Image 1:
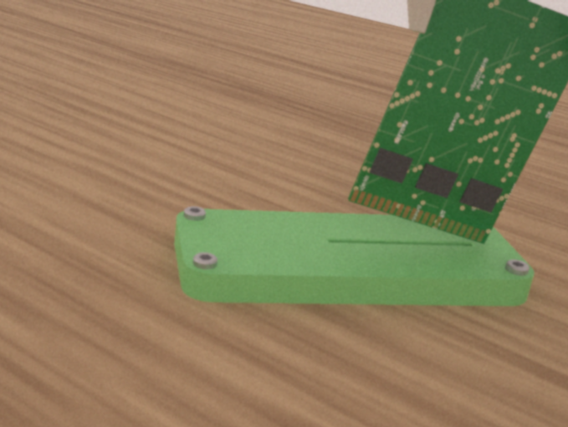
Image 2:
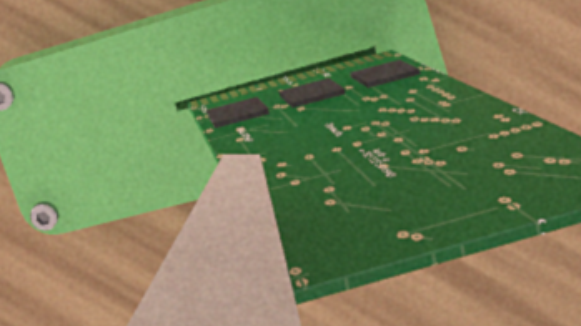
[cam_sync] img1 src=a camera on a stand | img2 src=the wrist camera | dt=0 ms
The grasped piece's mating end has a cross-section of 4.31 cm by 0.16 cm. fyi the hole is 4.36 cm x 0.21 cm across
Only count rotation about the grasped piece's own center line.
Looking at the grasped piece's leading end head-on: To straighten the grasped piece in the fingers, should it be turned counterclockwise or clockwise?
Counterclockwise
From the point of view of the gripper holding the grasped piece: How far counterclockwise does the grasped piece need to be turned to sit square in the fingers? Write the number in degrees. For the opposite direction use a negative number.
-10.9
